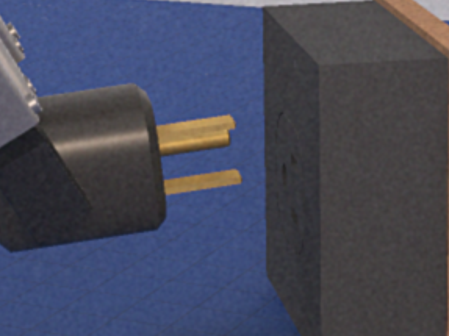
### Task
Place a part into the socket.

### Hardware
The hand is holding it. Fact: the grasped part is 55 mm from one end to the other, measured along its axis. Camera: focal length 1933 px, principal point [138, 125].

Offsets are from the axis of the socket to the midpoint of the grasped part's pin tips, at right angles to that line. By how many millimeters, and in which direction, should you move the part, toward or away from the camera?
3.1 mm away from the camera
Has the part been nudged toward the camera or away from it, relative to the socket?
Toward it
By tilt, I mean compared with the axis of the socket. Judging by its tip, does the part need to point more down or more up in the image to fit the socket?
down
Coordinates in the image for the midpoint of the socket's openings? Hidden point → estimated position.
[289, 183]
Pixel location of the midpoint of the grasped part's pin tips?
[233, 142]
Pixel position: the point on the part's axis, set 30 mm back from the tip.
[101, 162]
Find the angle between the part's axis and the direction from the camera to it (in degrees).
83 degrees
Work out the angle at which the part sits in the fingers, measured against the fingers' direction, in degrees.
66 degrees
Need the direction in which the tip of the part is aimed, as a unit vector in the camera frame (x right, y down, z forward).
[0.99, -0.15, 0.08]
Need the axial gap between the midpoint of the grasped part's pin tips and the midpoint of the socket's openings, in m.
0.0128 m
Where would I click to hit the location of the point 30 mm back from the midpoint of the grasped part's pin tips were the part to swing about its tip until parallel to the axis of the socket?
[100, 151]
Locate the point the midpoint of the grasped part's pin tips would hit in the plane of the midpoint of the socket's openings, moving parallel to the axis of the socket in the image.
[289, 139]
